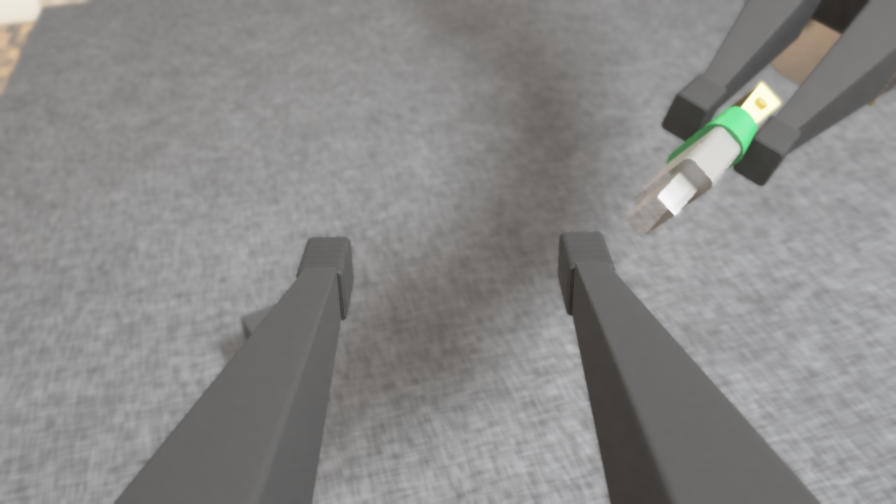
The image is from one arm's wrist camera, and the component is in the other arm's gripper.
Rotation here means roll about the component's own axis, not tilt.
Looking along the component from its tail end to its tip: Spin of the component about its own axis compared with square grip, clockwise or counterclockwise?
Counterclockwise
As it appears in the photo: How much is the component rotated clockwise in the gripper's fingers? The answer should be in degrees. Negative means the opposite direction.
20
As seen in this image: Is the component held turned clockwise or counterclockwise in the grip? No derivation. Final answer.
Clockwise
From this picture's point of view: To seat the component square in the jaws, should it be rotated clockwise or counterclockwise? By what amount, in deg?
20° counterclockwise
